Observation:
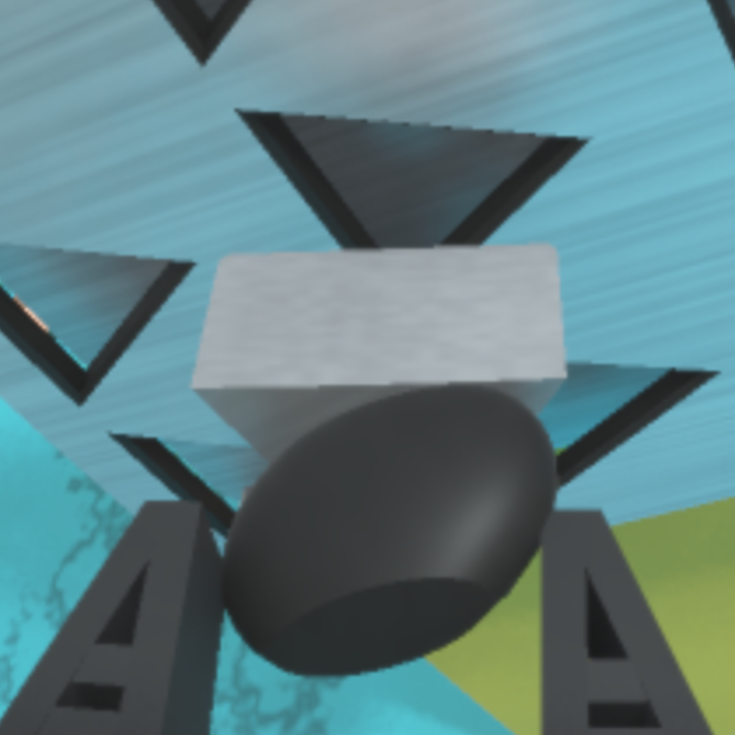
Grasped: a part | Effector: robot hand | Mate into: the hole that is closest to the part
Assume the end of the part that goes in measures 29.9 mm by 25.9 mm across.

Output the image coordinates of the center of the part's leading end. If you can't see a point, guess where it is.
(395,318)
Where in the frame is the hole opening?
(407,196)
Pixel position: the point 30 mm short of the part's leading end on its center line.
(379,574)
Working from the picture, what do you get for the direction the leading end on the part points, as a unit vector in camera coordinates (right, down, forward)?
[-0.04, -0.56, 0.83]
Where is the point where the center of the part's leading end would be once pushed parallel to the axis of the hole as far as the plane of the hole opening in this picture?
(406,197)
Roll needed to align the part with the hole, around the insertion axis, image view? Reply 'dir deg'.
cw 7.5
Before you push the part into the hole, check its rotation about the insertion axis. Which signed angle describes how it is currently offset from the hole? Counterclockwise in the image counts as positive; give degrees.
+7.5°
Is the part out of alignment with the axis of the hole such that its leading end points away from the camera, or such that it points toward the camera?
away
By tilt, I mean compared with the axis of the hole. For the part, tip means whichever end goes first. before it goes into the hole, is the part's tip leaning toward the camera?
no
